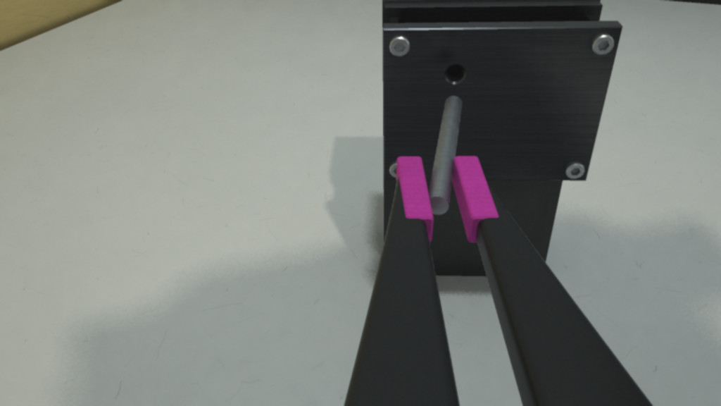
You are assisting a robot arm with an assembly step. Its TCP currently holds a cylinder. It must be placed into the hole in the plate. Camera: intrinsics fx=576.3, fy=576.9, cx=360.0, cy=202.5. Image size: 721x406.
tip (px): (453, 103)
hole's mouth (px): (455, 74)
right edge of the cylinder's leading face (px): (462, 102)
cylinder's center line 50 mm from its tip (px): (439, 193)
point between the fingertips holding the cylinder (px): (436, 167)
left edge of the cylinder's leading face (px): (445, 104)
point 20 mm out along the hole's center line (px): (460, 99)
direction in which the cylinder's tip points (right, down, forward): [0.20, -0.58, 0.79]
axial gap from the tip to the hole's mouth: 20.6 mm
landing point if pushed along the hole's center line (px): (448, 77)
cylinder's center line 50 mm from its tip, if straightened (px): (469, 194)
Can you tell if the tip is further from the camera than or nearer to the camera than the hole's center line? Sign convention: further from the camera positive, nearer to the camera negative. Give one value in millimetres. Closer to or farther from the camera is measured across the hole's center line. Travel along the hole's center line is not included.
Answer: 0.5
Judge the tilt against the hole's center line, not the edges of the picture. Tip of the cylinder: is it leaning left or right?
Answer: Right.
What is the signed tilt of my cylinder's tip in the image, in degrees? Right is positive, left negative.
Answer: 8°
